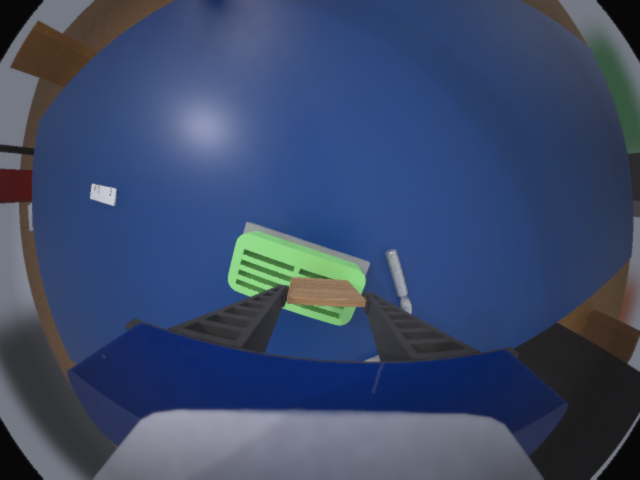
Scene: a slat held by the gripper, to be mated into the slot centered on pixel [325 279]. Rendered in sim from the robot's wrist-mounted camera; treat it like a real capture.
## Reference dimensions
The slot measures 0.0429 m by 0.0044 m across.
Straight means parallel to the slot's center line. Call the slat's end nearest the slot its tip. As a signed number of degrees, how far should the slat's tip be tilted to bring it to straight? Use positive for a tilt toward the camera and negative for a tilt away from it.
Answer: +5.2°
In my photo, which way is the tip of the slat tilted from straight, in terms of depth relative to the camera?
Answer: Away from the camera
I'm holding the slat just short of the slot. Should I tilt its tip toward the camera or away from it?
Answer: Toward the camera.
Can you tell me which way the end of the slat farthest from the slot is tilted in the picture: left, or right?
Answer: Right
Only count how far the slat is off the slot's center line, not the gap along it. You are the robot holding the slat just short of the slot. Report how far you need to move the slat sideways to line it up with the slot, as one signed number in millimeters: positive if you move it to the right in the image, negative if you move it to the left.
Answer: +4.6 mm
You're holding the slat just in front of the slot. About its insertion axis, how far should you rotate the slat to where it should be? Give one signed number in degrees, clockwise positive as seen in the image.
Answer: +13.7°
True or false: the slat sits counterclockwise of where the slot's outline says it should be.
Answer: True.
